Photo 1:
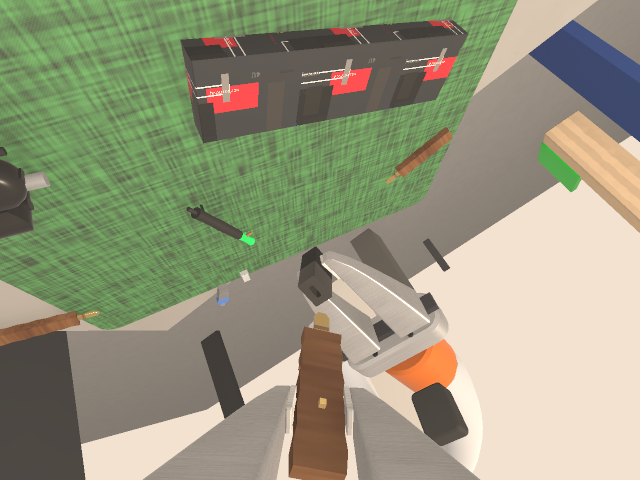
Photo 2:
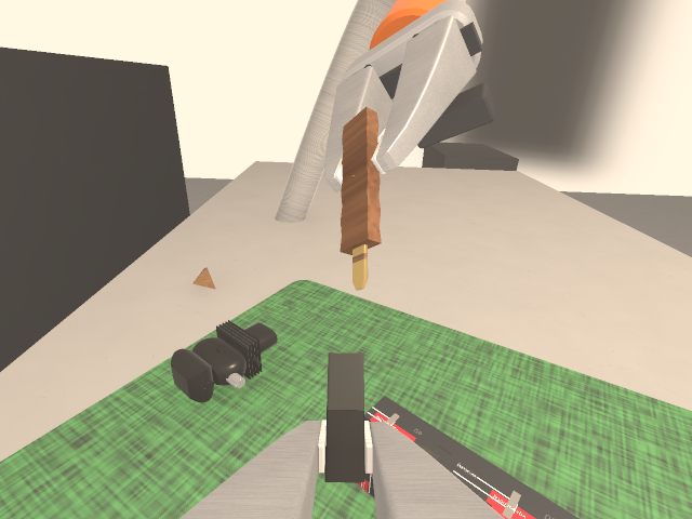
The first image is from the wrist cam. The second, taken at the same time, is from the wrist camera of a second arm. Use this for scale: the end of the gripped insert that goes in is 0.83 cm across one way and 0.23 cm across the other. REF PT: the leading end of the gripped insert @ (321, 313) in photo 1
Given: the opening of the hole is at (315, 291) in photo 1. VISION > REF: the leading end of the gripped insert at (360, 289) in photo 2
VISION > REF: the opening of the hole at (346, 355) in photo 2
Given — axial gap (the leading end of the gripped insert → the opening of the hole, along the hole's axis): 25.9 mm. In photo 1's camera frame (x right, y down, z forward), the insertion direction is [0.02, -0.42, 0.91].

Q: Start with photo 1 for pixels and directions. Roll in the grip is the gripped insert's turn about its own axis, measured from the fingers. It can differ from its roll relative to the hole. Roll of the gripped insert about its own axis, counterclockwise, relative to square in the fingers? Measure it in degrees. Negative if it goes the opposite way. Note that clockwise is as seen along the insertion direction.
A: -14
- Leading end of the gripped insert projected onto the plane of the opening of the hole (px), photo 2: (360, 355)
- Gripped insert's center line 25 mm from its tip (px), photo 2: (360, 232)
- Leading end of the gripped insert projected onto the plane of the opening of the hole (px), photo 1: (322, 287)
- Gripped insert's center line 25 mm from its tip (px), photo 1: (320, 346)
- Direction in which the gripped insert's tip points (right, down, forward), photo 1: [0.02, -0.42, 0.91]
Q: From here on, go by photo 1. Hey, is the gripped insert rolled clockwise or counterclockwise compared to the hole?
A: Counterclockwise
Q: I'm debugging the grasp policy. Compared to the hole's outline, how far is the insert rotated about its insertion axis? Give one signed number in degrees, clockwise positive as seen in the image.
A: -37°
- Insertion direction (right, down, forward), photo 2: [-0.01, 0.94, -0.33]
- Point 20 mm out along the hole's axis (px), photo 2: (346, 303)
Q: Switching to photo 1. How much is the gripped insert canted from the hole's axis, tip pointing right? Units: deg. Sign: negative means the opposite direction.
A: 0
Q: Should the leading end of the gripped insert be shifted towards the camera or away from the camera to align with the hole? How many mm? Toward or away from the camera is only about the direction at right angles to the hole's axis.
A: 3.1 mm away
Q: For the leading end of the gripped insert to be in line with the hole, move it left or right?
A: Left
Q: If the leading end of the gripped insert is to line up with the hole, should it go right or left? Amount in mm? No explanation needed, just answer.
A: 4.4 mm left
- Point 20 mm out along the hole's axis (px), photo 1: (313, 311)
